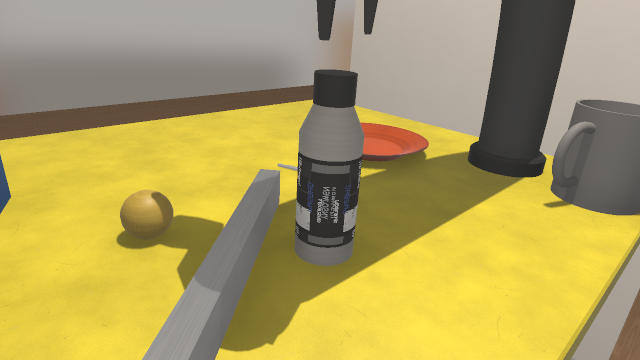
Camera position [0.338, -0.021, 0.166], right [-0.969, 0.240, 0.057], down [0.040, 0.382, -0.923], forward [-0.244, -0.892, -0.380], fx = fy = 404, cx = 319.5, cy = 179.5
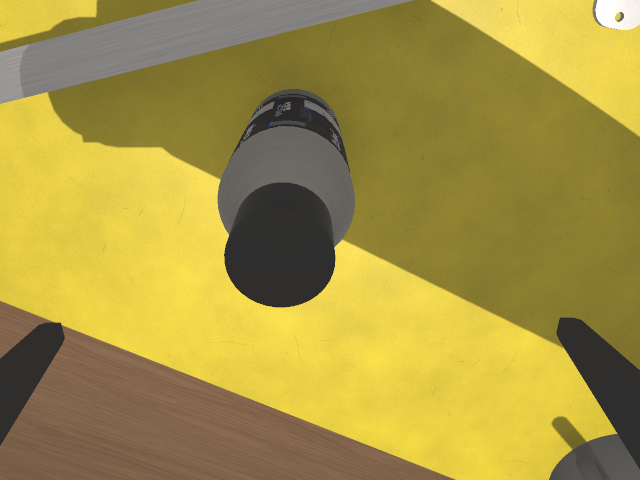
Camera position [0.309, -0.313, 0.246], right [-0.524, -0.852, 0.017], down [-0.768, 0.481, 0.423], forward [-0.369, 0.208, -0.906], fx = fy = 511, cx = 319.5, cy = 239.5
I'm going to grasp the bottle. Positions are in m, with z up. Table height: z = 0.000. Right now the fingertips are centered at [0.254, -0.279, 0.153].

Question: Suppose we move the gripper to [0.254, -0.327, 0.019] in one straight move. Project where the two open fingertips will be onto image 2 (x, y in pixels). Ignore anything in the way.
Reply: [279, 102] and [526, 101]

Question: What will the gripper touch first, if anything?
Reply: The bottle
